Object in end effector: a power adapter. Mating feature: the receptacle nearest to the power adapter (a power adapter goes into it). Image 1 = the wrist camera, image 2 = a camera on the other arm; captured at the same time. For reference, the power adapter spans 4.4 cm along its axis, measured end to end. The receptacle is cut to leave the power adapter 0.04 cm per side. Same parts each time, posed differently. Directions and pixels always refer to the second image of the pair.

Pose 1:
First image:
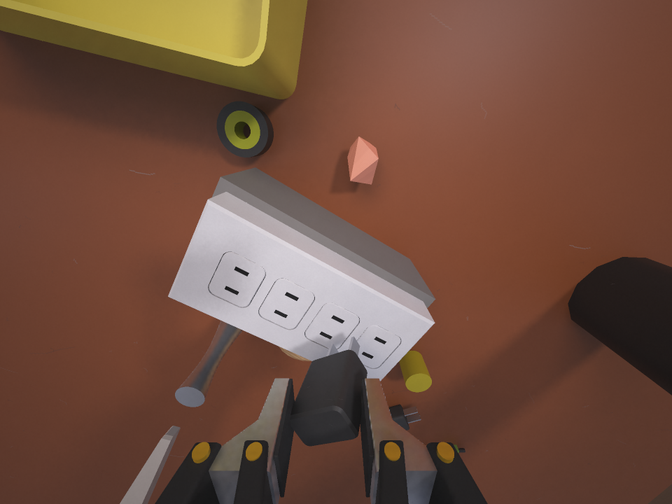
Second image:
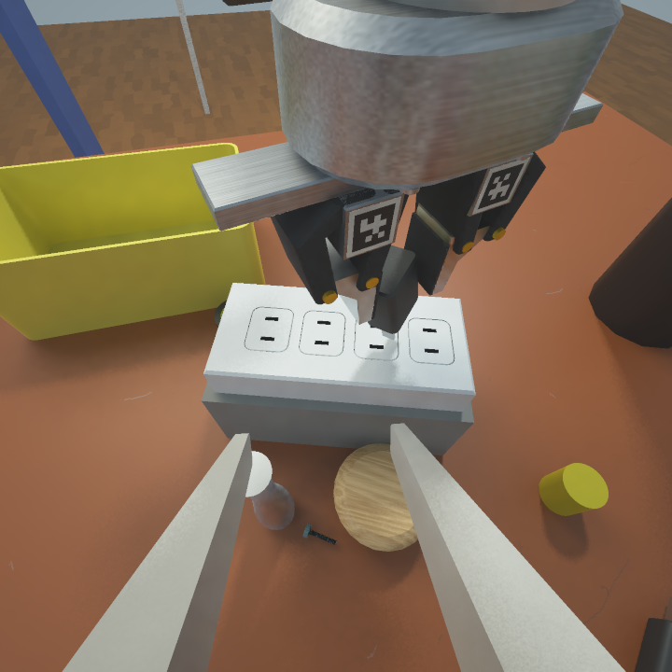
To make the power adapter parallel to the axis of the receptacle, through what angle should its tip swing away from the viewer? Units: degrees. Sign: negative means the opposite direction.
-7
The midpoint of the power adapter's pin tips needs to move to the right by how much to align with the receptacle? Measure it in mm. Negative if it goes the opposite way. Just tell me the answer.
-7.8
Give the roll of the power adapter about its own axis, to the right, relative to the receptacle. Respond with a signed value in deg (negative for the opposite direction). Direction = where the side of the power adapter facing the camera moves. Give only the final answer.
-28
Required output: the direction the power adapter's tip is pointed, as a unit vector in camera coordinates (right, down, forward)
[0.20, 0.50, 0.85]

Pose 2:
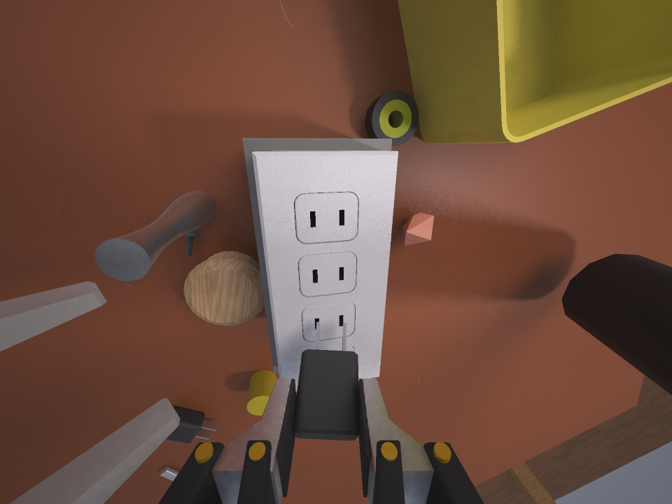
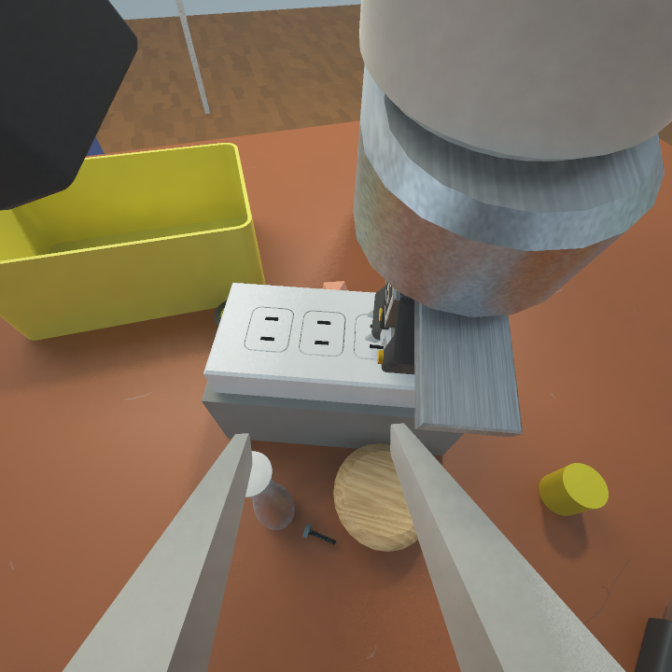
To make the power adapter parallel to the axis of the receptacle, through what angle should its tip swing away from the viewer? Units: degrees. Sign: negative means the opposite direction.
-10
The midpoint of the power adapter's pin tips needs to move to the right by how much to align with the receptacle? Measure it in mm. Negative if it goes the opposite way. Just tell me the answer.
+3.4
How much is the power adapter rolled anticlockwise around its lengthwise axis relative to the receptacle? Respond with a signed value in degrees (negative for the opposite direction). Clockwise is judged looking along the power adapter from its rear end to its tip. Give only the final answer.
0
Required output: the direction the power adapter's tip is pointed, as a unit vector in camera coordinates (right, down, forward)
[-0.40, 0.29, 0.87]
